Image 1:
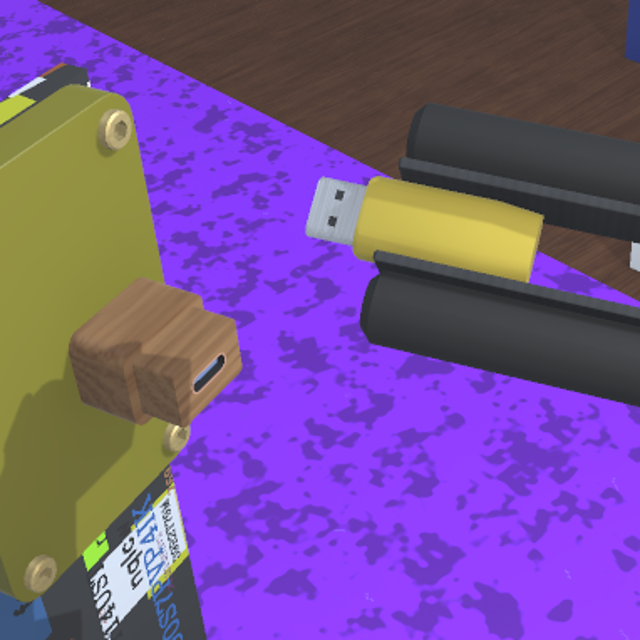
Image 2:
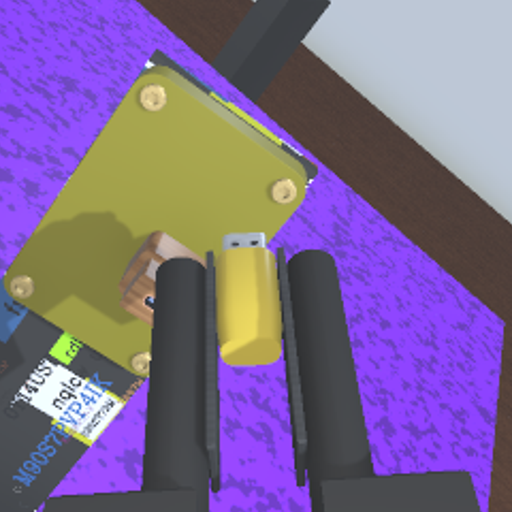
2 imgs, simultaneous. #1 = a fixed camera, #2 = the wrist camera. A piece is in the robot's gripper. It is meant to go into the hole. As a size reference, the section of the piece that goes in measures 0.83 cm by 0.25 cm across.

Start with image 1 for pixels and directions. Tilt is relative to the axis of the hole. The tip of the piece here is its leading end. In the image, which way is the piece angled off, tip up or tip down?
Tip down
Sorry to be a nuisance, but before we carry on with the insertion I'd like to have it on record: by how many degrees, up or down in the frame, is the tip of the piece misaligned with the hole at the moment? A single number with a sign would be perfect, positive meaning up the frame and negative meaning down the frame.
-4°
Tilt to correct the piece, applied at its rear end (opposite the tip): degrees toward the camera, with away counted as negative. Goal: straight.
15°
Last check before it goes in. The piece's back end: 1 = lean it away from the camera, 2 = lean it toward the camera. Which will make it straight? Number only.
2
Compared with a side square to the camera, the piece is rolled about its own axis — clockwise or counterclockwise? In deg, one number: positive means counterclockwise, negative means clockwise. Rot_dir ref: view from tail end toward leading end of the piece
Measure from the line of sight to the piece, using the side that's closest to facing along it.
-16
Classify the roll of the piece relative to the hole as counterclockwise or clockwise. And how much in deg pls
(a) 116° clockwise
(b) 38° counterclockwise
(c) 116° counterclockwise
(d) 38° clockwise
b
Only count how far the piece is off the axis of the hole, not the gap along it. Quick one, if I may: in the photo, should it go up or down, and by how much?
Down, 27.6 mm
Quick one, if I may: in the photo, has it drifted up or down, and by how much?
Up, 27.6 mm
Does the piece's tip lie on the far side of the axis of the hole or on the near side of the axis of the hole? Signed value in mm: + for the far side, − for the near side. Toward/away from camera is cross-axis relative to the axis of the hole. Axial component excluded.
-25.5
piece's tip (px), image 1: (313, 206)
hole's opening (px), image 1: (209, 373)
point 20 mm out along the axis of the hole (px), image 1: (315, 410)
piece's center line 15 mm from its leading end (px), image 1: (423, 229)
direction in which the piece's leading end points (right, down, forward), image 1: [-0.95, -0.23, 0.21]
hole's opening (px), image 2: (160, 308)
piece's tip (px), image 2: (244, 237)
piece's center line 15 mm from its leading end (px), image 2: (247, 291)
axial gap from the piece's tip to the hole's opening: 23.4 mm
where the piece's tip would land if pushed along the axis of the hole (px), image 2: (253, 191)
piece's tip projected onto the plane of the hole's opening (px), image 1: (172, 169)
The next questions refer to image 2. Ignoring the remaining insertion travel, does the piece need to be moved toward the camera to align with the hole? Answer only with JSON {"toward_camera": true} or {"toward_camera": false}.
{"toward_camera": false}
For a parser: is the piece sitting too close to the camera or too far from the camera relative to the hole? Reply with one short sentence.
It is too close to the camera.
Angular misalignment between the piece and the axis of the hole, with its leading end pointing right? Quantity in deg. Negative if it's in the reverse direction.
-10
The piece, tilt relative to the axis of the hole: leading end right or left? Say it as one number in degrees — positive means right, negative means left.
-10
